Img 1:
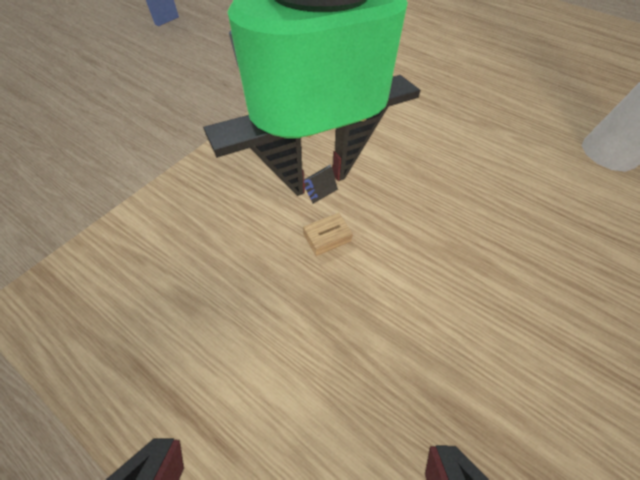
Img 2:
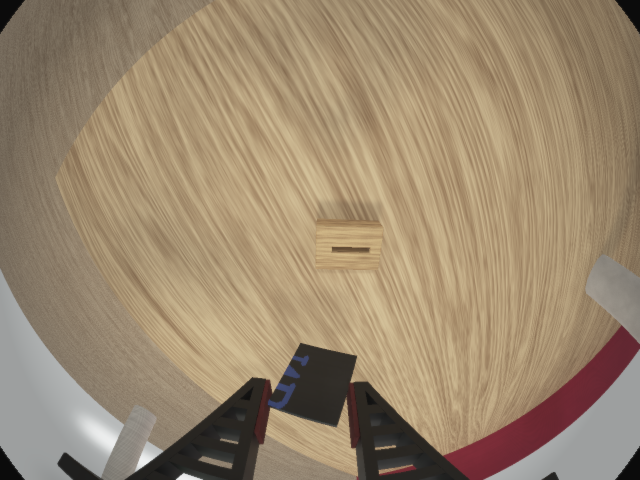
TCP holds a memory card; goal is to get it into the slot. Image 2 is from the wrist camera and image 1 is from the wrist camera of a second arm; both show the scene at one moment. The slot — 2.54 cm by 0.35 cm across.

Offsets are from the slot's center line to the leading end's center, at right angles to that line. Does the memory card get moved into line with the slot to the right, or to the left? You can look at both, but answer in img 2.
right

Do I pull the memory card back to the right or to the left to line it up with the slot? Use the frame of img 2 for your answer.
right

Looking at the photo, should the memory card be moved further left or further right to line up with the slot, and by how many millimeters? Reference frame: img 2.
Further right, 18.2 mm

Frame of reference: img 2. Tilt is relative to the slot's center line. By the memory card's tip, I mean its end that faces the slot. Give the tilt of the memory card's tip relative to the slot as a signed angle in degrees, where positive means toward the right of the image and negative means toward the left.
+17°

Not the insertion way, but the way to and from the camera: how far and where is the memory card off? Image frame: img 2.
8.3 mm too far from the camera

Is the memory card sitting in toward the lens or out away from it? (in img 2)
out
